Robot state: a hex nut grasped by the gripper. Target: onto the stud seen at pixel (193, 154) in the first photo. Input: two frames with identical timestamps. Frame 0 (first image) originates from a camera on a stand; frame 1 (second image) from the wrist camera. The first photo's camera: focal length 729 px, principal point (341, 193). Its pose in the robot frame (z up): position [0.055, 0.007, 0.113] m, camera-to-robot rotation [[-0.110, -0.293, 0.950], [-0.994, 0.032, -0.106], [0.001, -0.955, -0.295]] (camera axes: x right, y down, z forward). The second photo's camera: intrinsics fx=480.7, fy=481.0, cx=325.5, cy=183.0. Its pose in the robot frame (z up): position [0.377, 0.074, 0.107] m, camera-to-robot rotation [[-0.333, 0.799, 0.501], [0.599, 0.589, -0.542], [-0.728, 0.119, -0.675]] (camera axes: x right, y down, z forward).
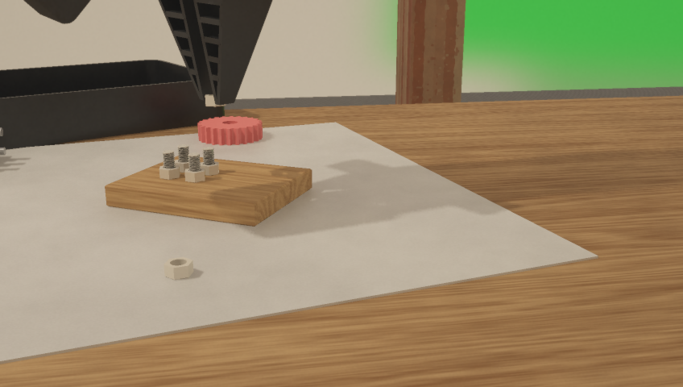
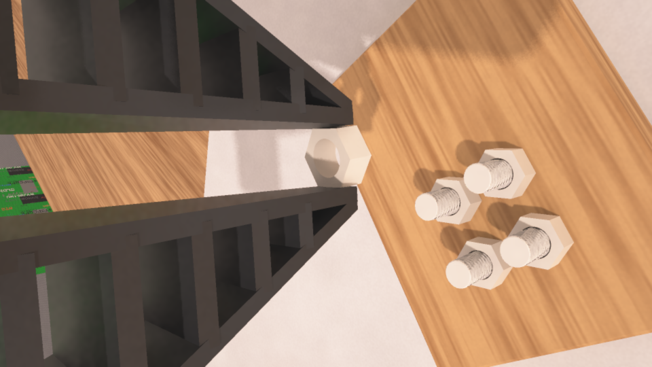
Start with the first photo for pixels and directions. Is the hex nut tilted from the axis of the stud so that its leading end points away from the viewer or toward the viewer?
toward
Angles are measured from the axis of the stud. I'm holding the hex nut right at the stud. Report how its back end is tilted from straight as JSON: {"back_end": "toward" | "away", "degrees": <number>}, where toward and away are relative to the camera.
{"back_end": "away", "degrees": 3.7}
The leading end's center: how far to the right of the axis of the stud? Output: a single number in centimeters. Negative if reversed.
1.19
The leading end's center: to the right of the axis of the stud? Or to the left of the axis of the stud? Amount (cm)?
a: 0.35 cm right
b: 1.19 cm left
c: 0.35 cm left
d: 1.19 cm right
d
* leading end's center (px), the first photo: (215, 105)
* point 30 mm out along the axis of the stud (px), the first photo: (190, 93)
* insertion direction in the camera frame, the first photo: [0.00, 0.96, 0.30]
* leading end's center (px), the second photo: (348, 154)
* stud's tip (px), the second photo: (476, 178)
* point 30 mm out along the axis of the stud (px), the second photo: (371, 201)
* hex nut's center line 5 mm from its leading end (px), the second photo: (326, 158)
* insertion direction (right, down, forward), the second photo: [0.73, -0.12, 0.67]
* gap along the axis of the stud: 2.41 cm
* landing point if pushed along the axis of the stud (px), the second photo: (431, 144)
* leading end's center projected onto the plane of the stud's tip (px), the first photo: (218, 153)
